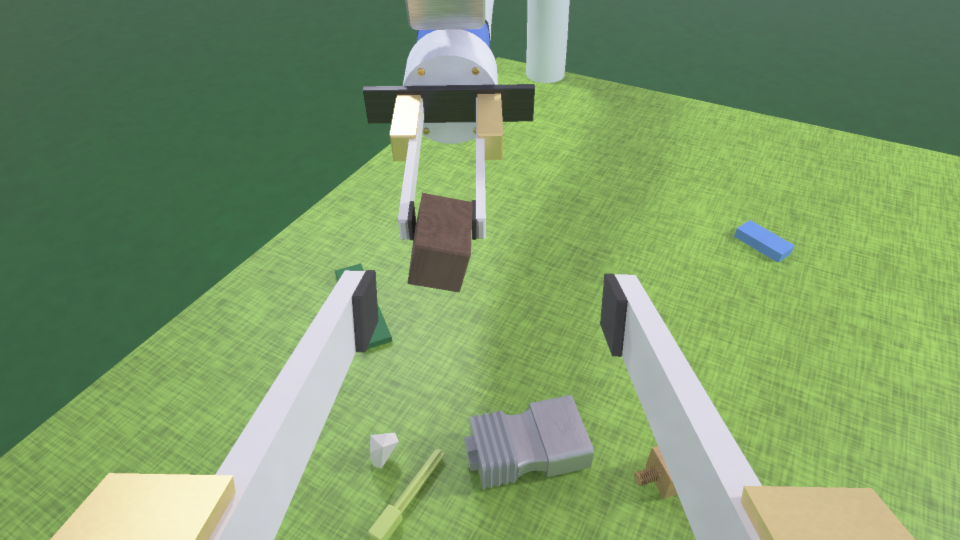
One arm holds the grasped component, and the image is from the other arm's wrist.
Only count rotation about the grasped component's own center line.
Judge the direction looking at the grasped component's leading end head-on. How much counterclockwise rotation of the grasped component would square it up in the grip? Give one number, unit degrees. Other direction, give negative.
13.6
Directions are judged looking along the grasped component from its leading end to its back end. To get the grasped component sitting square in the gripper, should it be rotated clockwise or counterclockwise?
Counterclockwise
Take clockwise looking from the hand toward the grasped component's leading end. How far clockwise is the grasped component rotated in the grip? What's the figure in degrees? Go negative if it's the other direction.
-13.6
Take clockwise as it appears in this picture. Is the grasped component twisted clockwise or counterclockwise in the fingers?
Clockwise
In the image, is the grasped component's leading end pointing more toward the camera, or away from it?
Toward
